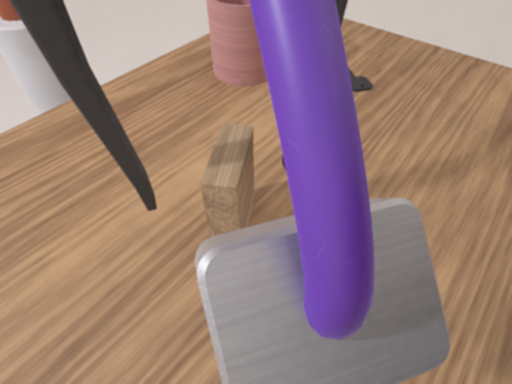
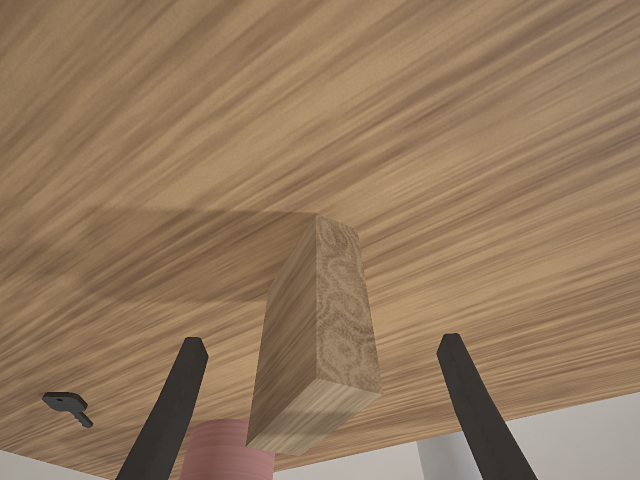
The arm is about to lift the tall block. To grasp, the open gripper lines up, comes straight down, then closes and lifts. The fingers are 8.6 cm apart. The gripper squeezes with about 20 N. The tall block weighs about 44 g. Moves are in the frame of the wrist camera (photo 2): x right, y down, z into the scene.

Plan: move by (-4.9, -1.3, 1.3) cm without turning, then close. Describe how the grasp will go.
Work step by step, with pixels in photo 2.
Open fingertips: (96, 304) and (308, 300)
Their height above the table: 2.4 cm
Way in: a finger hits the tall block at (322, 410).
Answer: A finger hits the tall block on the way in.
